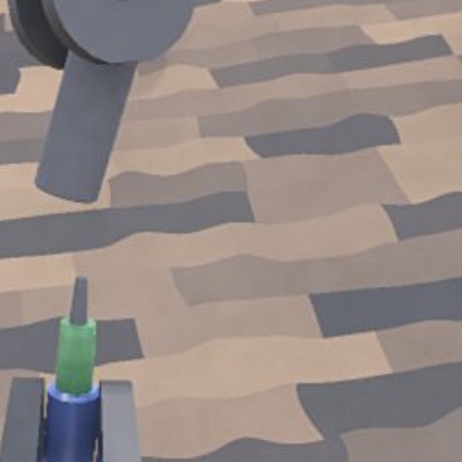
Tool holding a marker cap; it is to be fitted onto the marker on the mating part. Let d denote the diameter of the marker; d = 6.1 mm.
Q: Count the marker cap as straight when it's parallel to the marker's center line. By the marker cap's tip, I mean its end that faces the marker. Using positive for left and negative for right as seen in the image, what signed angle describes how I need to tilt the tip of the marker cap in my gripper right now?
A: -12°

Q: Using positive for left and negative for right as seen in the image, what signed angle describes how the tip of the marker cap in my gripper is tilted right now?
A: 12°

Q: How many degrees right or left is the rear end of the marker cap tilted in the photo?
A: 12° right.

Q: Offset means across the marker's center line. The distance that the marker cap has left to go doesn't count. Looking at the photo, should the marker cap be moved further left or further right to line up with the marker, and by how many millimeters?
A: Further right, 3.4 mm

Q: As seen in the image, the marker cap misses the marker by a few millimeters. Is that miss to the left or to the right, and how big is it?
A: To the left, 3.4 mm

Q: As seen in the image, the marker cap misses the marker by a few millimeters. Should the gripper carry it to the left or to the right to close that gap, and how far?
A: To the right, 3.4 mm

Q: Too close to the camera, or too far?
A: Too far.

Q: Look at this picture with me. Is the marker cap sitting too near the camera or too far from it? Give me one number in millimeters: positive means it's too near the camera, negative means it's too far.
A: -4.0 mm
